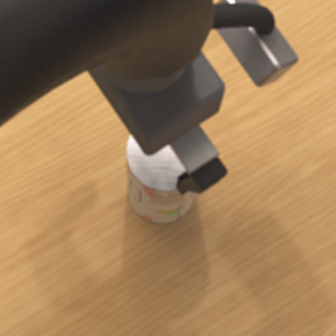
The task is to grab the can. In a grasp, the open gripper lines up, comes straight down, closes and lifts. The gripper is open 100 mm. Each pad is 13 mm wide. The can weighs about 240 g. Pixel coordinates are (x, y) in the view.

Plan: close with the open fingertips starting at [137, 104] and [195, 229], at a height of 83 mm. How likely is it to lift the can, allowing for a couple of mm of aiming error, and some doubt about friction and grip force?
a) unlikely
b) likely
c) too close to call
b
